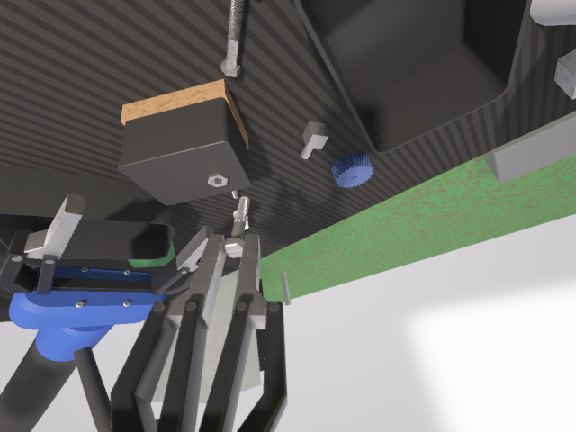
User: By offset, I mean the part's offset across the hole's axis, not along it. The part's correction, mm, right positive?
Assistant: -19.8 mm
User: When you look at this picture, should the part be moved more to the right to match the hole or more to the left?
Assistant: left
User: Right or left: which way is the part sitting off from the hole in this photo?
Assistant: right
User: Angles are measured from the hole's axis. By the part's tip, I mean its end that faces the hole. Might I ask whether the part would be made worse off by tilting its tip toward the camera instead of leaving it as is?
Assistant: No
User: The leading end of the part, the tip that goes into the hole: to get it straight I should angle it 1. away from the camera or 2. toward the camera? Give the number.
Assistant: 2
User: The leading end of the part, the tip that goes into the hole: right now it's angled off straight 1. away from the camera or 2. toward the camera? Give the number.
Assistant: 1
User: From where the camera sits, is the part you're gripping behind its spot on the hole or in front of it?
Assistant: In front
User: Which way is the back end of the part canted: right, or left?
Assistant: It's canted left.
